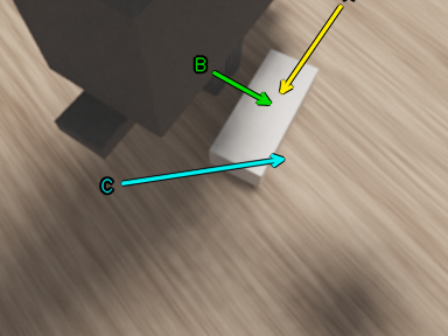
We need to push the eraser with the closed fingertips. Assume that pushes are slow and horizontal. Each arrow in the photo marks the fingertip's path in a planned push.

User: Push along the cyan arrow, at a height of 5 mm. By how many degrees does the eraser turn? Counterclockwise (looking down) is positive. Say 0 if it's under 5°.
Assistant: 40
